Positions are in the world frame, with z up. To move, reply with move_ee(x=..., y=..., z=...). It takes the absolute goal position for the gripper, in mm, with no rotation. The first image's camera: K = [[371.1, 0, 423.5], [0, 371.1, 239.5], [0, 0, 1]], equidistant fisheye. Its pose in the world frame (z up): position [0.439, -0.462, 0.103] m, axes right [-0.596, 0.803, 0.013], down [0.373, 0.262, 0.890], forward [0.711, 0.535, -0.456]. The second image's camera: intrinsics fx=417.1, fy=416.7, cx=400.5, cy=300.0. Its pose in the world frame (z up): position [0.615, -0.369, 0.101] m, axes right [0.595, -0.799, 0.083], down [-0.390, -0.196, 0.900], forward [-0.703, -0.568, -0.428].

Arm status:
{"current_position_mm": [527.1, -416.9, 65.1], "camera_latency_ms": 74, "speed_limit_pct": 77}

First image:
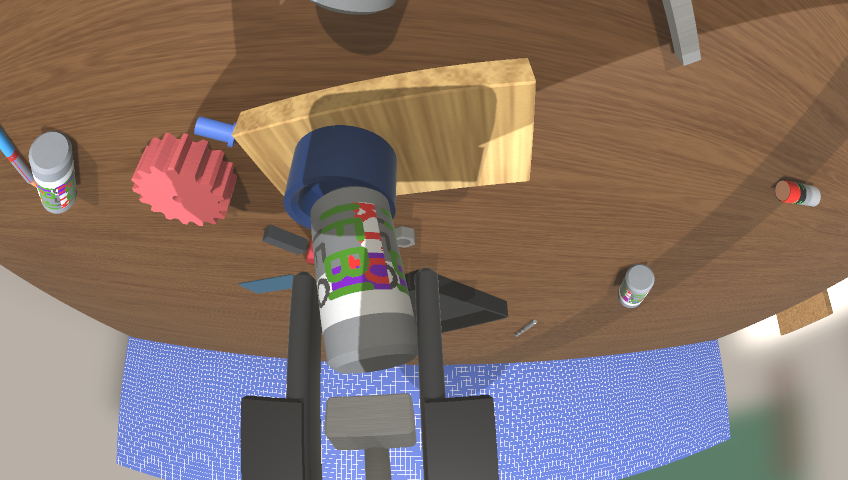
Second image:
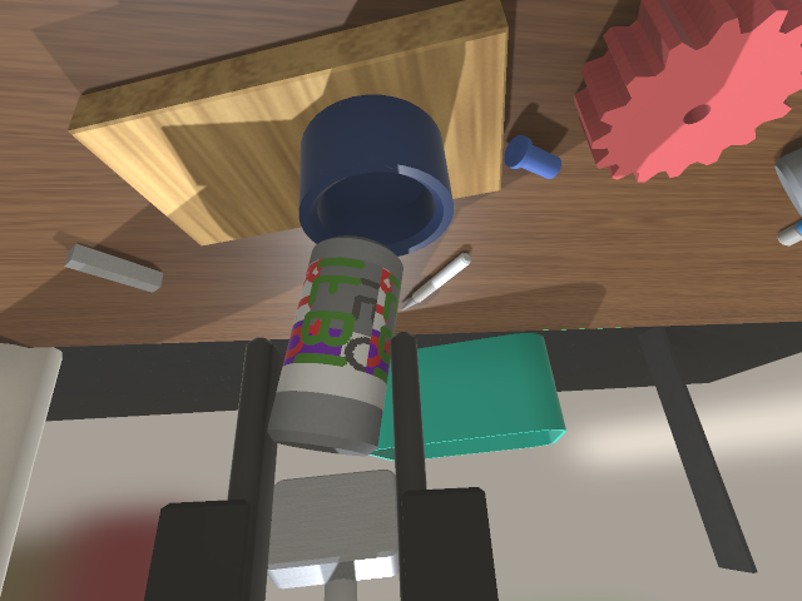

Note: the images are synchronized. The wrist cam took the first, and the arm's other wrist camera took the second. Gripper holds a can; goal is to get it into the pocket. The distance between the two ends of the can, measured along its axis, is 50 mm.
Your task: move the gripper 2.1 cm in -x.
move_ee(x=506.1, y=-416.9, z=65.1)
